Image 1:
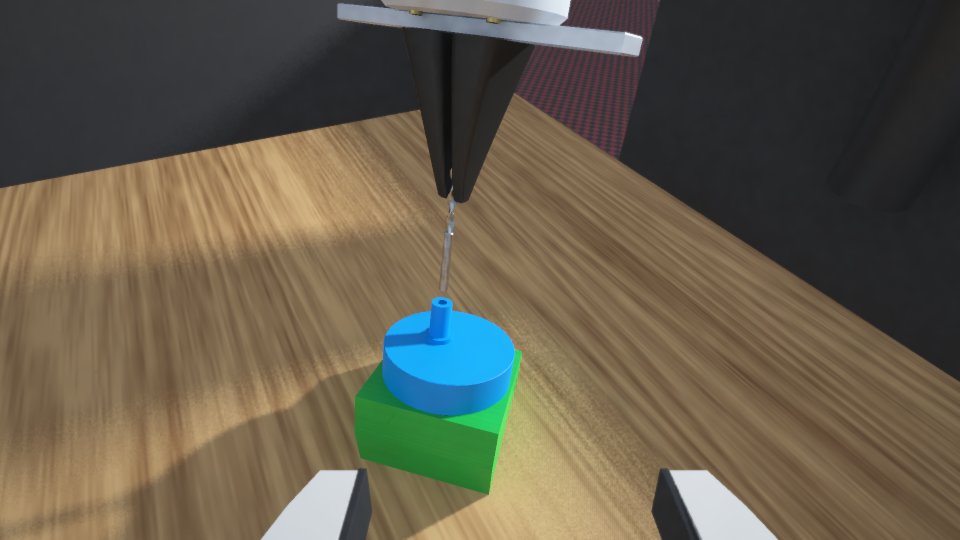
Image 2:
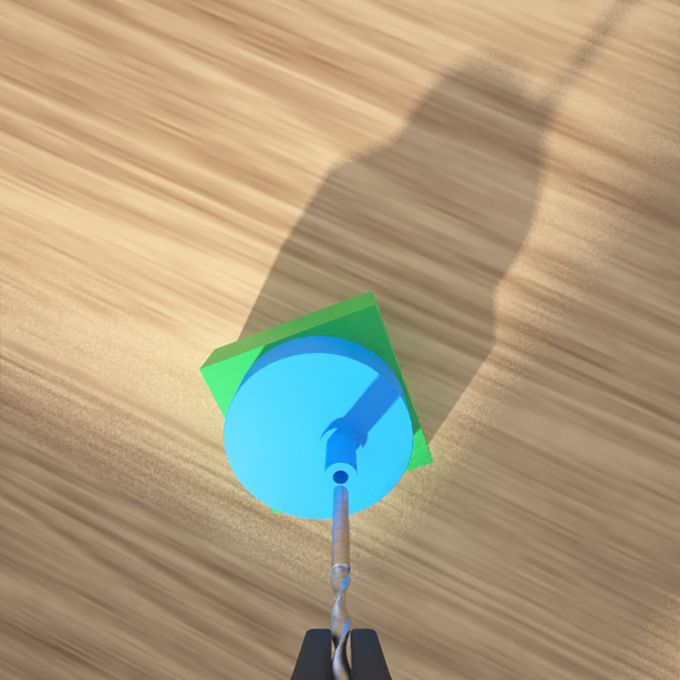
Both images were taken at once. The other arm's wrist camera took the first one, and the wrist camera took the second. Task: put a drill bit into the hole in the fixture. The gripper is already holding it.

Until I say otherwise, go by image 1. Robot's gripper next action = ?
It's lined up and straight, so push it straight in.

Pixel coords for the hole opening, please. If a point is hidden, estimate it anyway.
(442, 302)

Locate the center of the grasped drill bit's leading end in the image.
(443, 289)

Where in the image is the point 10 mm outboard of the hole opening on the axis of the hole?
(444, 283)

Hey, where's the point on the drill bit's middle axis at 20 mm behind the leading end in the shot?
(447, 250)

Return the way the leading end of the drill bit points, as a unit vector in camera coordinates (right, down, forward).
[-0.12, 0.90, 0.42]

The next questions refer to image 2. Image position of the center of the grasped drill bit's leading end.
(340, 491)

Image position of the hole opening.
(340, 477)

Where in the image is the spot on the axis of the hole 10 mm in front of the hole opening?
(340, 499)

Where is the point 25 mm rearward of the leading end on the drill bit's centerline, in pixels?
(340, 559)

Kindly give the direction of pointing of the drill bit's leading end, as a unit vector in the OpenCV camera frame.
[0.00, -0.33, 0.94]

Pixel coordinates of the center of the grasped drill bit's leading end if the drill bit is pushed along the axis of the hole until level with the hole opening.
(340, 476)

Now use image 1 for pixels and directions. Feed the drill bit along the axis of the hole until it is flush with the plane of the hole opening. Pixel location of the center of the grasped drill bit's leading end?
(442, 302)
